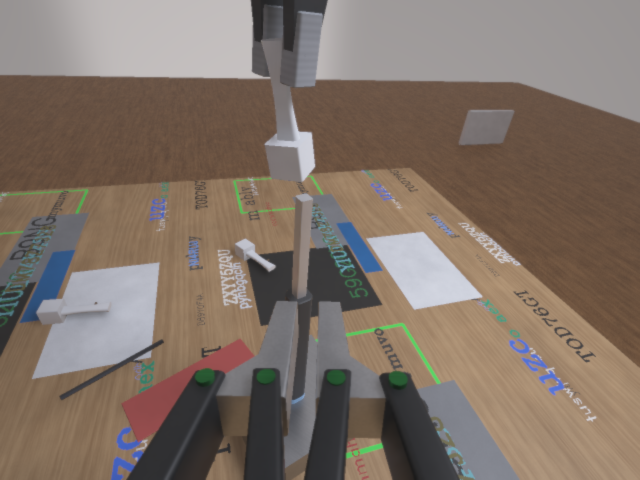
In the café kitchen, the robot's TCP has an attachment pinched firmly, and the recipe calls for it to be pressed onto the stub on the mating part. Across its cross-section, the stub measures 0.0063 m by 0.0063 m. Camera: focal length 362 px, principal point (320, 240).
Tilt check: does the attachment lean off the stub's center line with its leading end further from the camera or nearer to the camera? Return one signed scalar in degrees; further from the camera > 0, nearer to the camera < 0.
2
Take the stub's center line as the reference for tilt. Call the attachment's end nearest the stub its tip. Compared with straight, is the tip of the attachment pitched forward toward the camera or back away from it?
The tip is pitched back away from the camera.
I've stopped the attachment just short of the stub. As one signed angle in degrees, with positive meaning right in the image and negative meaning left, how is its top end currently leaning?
-9°
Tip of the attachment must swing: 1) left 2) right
1
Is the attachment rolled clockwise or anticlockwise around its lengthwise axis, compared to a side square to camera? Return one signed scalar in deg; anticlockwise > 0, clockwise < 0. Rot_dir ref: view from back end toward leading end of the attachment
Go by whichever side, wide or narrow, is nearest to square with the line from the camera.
-28
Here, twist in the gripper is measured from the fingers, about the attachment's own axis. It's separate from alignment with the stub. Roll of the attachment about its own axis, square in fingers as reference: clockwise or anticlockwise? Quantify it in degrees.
25° anticlockwise
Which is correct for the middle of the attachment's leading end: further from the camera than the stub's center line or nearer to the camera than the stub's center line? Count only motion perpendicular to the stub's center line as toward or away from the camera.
Further
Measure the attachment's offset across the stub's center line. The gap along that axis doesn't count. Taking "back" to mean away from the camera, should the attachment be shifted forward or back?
forward
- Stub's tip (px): (304, 197)
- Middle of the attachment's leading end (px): (293, 172)
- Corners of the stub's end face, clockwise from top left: (294, 195), (306, 193), (313, 199), (301, 201)
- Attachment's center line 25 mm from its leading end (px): (285, 117)
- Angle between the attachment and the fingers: 13°
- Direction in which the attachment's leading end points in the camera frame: [0.08, 0.79, 0.61]
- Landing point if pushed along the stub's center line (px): (292, 191)
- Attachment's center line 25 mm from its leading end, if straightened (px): (295, 117)
